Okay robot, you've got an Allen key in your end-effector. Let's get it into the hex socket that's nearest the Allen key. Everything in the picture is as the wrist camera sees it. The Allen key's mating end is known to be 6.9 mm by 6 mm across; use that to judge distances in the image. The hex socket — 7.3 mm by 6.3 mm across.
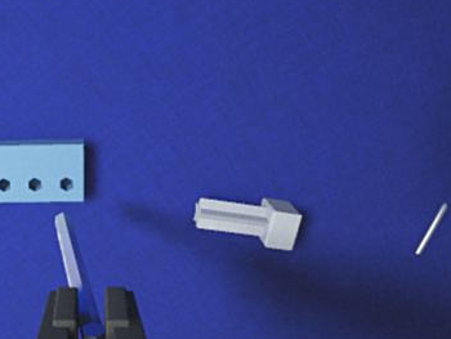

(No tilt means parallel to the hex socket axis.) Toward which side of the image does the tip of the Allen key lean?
Left
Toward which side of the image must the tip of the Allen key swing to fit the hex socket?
Right
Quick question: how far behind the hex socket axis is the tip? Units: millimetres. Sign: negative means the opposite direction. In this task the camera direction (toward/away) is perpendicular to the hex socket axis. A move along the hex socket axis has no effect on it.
4
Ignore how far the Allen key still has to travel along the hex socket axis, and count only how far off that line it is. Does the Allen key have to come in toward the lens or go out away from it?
in
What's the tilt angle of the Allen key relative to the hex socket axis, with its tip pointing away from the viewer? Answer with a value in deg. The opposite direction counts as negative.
-1
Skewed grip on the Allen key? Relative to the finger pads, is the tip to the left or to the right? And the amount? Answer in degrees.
9 degrees left
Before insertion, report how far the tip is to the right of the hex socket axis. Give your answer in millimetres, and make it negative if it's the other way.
1
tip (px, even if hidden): [62, 219]
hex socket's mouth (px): [66, 184]
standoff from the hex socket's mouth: 35 mm
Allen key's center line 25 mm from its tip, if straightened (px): [59, 245]
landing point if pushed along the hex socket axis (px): [66, 191]
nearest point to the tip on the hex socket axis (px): [62, 211]
